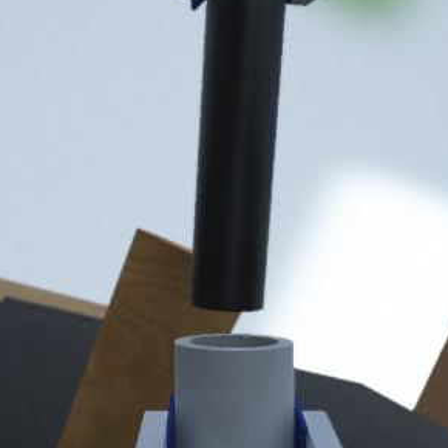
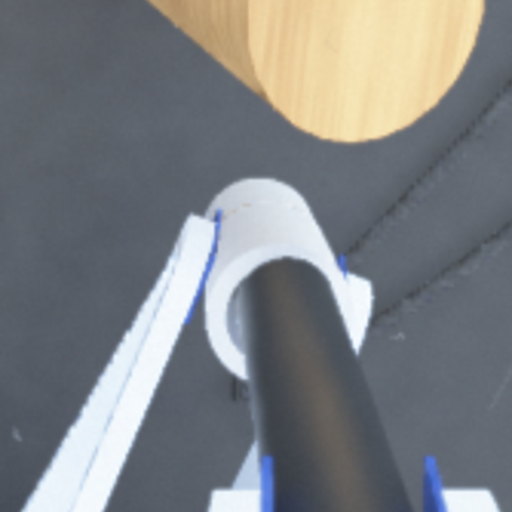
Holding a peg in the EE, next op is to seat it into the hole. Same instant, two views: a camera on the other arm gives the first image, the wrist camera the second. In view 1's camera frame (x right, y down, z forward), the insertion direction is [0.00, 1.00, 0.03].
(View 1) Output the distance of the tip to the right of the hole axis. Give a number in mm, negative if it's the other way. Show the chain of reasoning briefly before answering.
Tip at (226, 304), hole at (234, 341)
Gap along the axis ≈ 7.5 mm
Pushed straight in, it lands at (226, 338)
Its miss has a component of 7.5 px left
Scale that way ≈ 4.6 px/mm
Offset = 7.5 / 4.6 = 1.6 mm
=> -1.6
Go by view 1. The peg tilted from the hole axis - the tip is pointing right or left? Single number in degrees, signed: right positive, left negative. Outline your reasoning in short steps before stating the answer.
Tip at (226, 304)
50 mm back along its center line: (241, 70)
If it were straight, that would be at (226, 76)
The difference has a component of 14.6 px right
At about 4.68 px/mm, that's 14.6 / 4.68 = 3.1 mm
Its back end leans asin(3.1 / 50) = 4° that way, so its tip points left
=> -4
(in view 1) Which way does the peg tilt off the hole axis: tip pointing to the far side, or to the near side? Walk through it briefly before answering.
If it were straight, the peg would be seen about 86° from end-on
It's seen about 80° from end-on
Its back end leans 86 - 80 = 6° to the near side, so its tip points to the far side
=> Far side
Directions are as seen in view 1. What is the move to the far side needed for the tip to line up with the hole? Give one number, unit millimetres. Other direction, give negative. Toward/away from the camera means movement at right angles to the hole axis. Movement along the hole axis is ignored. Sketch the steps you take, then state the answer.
View 1: tip at (226, 304), hole at (234, 341)
View 2: tip at (285, 303), hole at (280, 316)
Let g be the gap along the axis, d the offset away from view 1's camera, and s the offset to the right in view 1
s ≈ -1.6 mm
In view 1 it looks 8.0 mm out along the axis: 0.99 g + 0.14 d = 8.0
In view 2 it looks -1.9 mm out along the axis: 0.3 g - 0.74 d + 0.6 s = -1.9
Solving: g = 7.5 mm, d = 4.3 mm
=> -4.3
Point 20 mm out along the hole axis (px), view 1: (234, 247)
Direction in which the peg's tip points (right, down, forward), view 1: [-0.06, 0.99, 0.13]
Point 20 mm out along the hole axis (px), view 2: (290, 354)
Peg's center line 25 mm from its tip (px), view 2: (302, 371)
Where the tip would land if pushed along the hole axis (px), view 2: (282, 291)
